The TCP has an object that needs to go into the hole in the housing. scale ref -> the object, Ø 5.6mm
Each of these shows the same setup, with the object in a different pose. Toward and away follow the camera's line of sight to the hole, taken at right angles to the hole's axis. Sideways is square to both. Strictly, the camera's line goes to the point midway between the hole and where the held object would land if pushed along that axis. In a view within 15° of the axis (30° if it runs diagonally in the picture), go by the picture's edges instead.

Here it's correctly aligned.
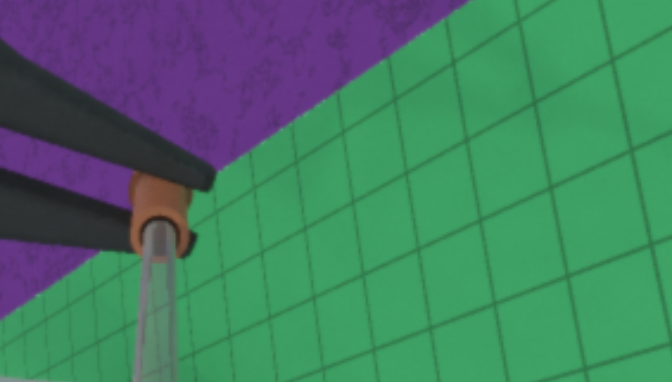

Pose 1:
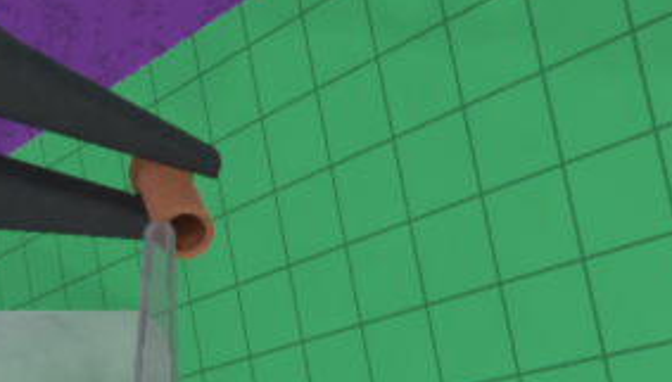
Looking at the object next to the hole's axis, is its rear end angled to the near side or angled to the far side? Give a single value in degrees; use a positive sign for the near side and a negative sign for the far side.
8

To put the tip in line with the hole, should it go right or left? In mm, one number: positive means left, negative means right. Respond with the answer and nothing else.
-4.4

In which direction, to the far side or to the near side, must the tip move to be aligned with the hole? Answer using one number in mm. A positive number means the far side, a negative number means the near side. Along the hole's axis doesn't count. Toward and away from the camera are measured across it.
1.9

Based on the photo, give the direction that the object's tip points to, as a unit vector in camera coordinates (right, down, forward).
[-0.04, -0.37, 0.93]

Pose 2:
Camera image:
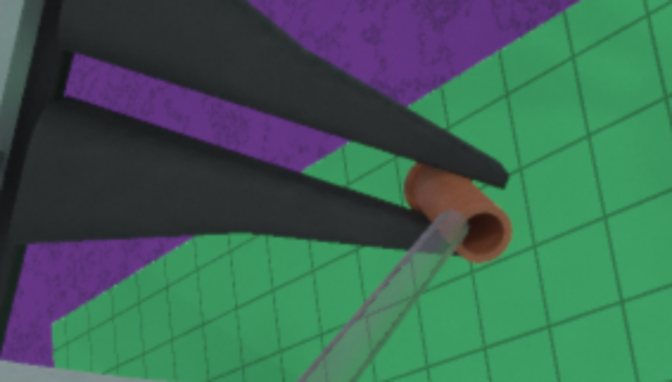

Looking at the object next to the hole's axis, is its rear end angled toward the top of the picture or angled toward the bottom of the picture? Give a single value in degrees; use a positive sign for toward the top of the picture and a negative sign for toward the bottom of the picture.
-2

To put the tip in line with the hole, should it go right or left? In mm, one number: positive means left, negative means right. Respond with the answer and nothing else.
-5.7

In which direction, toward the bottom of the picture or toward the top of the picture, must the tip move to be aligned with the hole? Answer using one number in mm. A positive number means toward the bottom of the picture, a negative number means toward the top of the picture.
1.8

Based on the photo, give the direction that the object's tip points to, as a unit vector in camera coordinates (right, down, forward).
[0.41, -0.38, 0.83]

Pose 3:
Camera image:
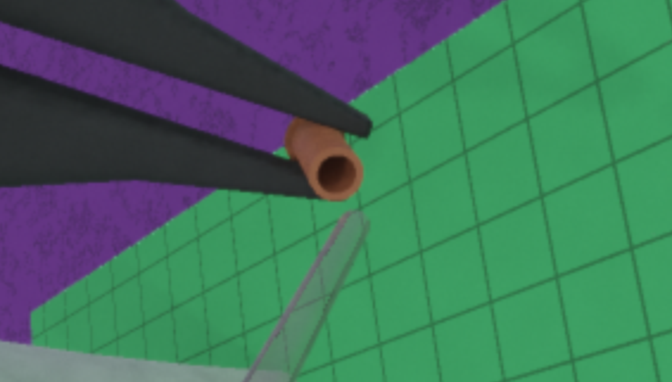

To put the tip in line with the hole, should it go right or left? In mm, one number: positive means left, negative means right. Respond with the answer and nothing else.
-2.0

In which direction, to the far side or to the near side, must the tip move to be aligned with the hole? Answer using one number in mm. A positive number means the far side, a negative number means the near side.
-3.2

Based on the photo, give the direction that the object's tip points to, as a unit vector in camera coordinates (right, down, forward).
[0.27, -0.39, 0.88]

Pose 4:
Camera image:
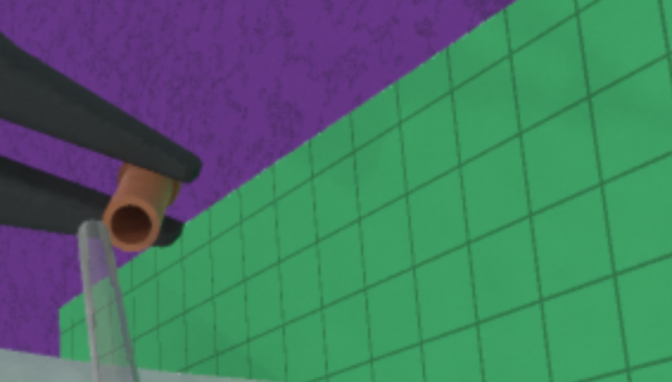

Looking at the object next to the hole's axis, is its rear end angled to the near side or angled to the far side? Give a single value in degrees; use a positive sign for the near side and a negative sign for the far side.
5

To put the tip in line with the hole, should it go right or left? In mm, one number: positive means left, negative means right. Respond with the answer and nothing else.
-5.1

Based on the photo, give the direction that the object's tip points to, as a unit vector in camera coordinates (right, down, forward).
[-0.15, -0.37, 0.92]

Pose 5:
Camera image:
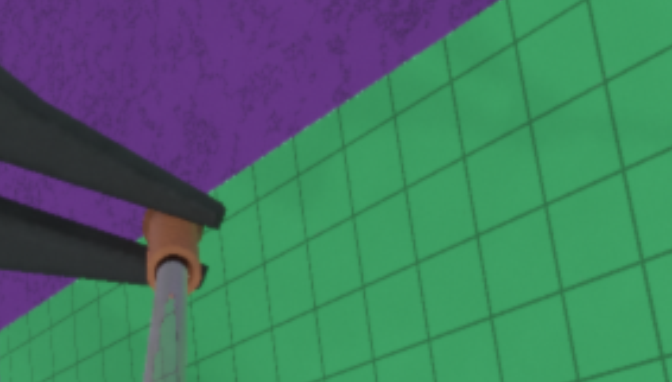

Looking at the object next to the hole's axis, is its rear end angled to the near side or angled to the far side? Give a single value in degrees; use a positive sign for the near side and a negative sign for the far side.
5

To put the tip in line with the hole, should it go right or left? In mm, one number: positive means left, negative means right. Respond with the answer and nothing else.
-0.3

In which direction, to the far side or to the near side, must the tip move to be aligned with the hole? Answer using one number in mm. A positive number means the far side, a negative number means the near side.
2.9

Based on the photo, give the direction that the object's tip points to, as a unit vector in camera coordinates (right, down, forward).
[-0.02, -0.30, 0.95]
